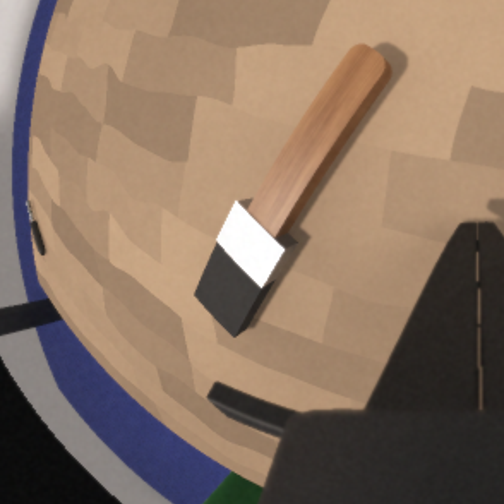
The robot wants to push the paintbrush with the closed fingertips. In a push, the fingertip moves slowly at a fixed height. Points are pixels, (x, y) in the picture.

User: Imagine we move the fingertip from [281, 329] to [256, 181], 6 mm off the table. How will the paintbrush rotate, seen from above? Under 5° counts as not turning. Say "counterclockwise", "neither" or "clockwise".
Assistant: clockwise
